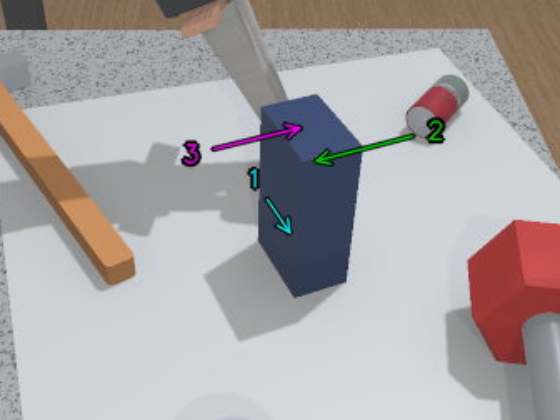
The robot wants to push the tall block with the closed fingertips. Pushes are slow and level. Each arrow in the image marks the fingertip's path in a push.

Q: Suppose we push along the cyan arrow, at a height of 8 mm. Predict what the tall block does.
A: It slides along with almost no turn.
